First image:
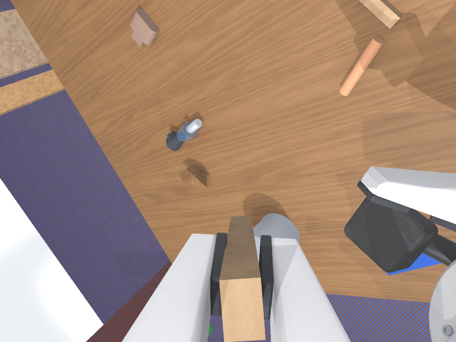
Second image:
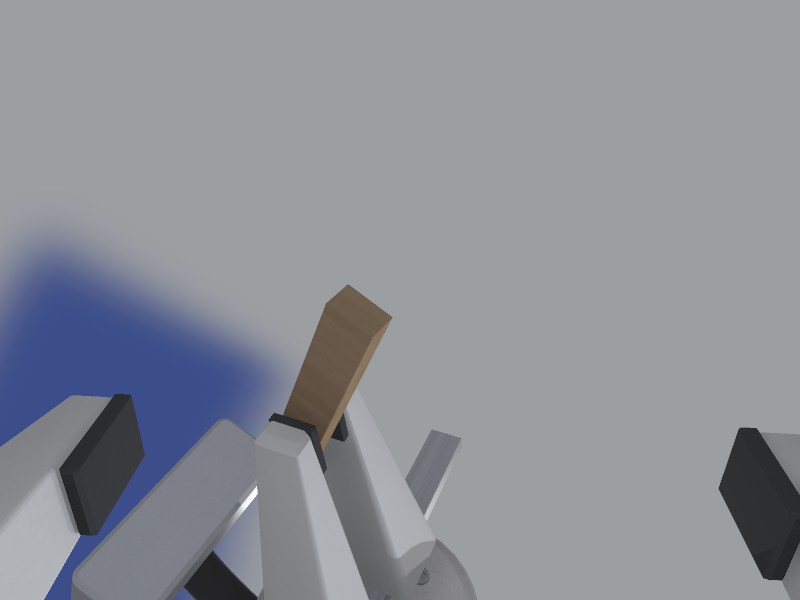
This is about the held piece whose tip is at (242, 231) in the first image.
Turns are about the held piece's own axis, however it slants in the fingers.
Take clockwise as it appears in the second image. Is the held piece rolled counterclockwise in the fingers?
No

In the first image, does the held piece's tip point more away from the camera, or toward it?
Away

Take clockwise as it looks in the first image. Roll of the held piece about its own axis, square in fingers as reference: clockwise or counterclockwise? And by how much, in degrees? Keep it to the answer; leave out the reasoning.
Counterclockwise, 7 degrees
